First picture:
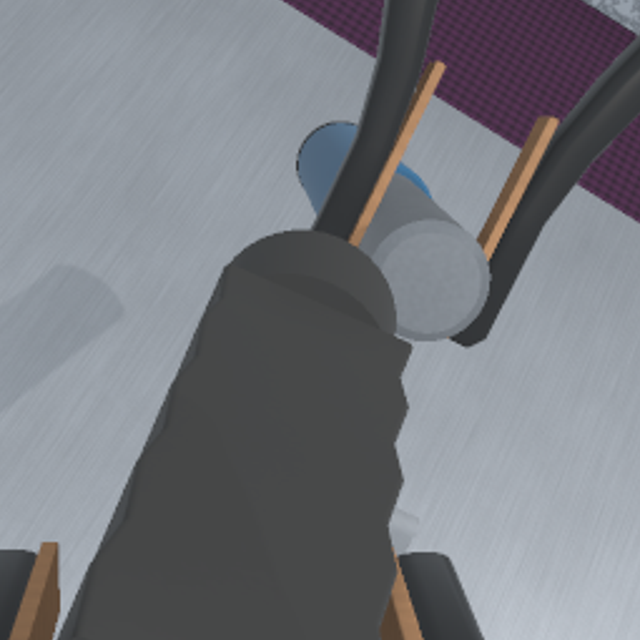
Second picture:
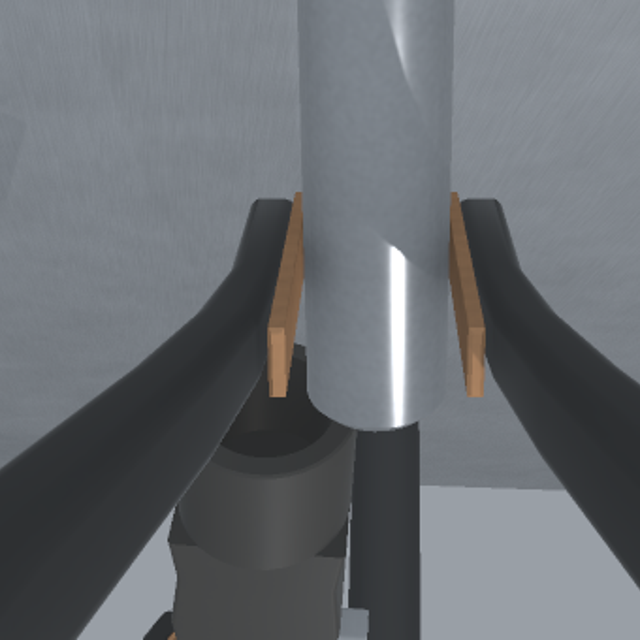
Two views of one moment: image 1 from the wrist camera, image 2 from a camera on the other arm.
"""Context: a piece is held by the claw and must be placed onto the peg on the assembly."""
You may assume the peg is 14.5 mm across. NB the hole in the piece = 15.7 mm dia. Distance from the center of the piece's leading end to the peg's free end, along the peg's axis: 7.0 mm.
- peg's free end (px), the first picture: (429, 283)
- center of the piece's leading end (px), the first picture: (303, 318)
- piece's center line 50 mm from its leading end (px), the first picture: (245, 532)
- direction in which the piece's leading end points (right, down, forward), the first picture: [0.15, -0.41, 0.90]
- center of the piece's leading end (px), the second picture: (267, 402)
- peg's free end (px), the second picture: (376, 396)
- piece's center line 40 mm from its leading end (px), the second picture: (262, 619)
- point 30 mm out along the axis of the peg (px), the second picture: (377, 622)
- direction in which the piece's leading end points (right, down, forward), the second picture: [0.07, -0.87, -0.49]
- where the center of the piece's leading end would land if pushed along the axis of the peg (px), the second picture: (265, 349)
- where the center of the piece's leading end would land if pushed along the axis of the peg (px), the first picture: (299, 306)
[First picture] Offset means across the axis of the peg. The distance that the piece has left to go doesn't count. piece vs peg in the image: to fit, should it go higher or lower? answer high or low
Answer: high
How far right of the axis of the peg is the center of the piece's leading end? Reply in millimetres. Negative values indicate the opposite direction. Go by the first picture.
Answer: -15.1
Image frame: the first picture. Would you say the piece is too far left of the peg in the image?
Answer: Yes
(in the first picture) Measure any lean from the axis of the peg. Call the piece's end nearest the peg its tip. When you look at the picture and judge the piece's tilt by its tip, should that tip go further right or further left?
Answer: The tip should go further left.
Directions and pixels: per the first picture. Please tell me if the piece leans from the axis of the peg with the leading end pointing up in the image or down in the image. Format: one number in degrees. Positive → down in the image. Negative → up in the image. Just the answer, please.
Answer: -8
